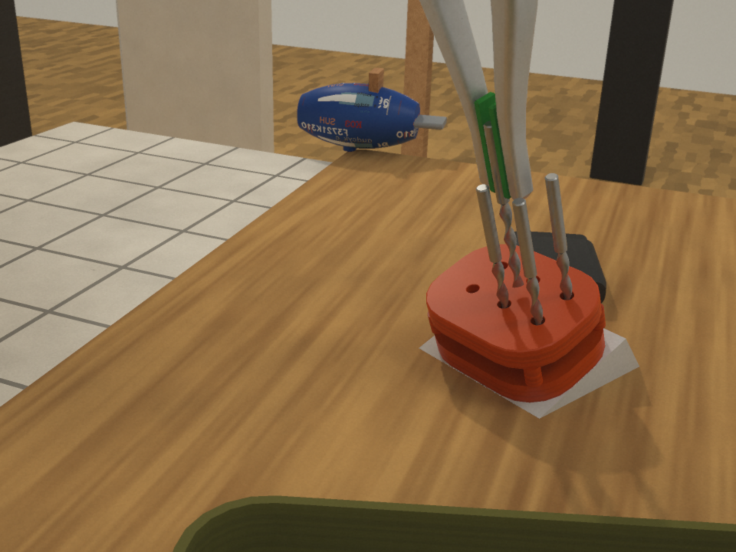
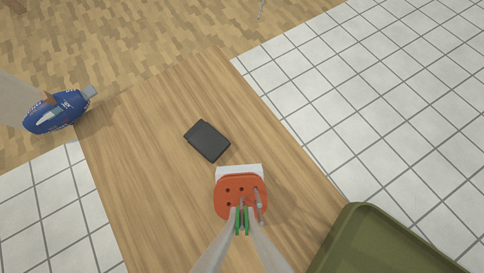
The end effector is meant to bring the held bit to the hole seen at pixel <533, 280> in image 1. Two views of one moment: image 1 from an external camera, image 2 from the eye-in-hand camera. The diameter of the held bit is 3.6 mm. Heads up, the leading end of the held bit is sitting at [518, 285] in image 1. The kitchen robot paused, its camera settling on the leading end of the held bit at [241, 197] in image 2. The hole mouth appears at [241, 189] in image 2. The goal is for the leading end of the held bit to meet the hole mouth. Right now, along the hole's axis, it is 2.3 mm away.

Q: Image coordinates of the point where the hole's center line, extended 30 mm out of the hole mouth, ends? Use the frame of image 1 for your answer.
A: [520, 200]

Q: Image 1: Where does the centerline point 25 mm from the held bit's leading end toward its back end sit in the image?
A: [506, 219]

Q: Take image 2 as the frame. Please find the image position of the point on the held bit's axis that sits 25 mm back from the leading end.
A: [241, 207]

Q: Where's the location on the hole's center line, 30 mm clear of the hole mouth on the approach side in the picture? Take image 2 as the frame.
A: [241, 200]

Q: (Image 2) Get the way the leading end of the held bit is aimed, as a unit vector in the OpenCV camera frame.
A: [0.00, 0.00, 1.00]

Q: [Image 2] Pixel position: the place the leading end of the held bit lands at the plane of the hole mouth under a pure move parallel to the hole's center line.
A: [241, 196]

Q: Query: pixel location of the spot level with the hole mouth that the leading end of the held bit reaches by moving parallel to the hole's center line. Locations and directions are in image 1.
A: [519, 291]

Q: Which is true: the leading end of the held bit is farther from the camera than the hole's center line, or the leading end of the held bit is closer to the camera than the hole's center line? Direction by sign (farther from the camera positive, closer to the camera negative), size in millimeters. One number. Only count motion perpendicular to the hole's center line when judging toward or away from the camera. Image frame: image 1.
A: -4.3

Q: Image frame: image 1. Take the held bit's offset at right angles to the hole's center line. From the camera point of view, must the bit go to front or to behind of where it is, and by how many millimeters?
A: To behind, 4.3 mm

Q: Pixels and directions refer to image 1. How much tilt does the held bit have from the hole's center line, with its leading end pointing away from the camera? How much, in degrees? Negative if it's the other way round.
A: 0.0

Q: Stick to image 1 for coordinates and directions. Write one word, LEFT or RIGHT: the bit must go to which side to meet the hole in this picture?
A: RIGHT

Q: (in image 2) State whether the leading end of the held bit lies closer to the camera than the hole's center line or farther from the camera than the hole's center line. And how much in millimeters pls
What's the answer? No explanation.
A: 6.4 mm farther

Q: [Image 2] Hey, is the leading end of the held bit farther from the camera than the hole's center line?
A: Yes

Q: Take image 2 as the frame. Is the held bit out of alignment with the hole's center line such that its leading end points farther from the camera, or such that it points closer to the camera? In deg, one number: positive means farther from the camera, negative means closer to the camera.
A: 0.0
